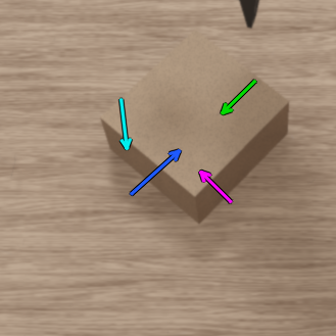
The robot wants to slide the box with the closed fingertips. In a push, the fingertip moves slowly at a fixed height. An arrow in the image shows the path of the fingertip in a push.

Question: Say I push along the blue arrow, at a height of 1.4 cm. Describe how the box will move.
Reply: It slides along with almost no turn.
